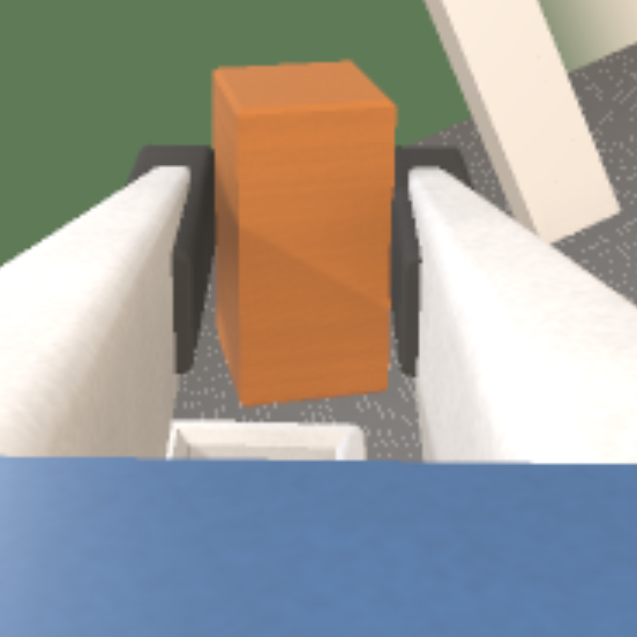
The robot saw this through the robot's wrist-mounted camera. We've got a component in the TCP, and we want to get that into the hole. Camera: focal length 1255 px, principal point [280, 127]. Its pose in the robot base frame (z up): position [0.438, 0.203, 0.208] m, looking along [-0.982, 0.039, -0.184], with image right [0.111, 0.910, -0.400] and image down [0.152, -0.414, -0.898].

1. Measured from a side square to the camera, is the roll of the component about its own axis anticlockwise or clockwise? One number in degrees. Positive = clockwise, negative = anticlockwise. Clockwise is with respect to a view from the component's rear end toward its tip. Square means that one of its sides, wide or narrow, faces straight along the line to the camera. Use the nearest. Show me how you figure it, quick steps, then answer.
Across its tip, its midline runs from [233, 372] to [362, 359]
Square to the camera, that would run from [233, 365] to [365, 366]
So it's rolled about 12° anticlockwise
Final answer: -12
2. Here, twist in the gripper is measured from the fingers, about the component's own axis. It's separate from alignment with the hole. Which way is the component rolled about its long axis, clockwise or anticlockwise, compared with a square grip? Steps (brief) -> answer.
Across its tip, its midline runs from [233, 372] to [362, 359]
Square in the fingers, that would run from [233, 365] to [365, 366]
So it's rolled about 13° anticlockwise
Final answer: Anticlockwise
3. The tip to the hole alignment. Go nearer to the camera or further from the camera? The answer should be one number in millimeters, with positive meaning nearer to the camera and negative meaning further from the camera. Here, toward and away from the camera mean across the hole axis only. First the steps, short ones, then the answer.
Tip at [299, 366], hole at [258, 479]
Gap along the axis ≈ 11.2 mm
Pushed straight in, it lands at [297, 452]
Its miss has a component of 27.5 px further from the camera
Scale that way ≈ 4.99 px/mm
Offset = 27.5 / 4.99 = 5.5 mm
Final answer: 5.5
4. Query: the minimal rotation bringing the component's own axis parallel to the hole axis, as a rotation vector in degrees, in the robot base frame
[-1, 0, 0]
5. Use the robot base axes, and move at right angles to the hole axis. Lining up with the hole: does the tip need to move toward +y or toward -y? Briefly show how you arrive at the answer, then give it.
Move to the right ≈ -4.3 mm, along [0.12, 0.90, -0.42]
Move further from the camera ≈ -5.5 mm, along [-0.98, 0.17, 0.10]
y: -4.3 × 0.9 + -5.5 × 0.17 = -4.8 mm
Final answer: -y
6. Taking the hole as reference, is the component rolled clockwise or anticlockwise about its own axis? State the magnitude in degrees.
13° anticlockwise
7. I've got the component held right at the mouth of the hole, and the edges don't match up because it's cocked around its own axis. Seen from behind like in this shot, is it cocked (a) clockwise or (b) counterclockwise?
b
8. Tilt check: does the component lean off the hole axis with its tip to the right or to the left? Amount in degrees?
1° right
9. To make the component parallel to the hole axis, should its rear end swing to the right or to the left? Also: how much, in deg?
1° right
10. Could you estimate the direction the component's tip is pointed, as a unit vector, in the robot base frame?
[-0.16, -0.38, -0.91]
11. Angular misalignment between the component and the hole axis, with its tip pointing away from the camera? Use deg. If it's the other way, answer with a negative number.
0
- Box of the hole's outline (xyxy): [171, 434, 339, 529]
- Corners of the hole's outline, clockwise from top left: [187, 434], [336, 438], [339, 529], [171, 525]
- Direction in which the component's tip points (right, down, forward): [0.00, 0.95, 0.31]
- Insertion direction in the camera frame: [-0.02, 0.95, 0.31]
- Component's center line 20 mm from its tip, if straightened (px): [302, 201]
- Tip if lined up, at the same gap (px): [259, 390]
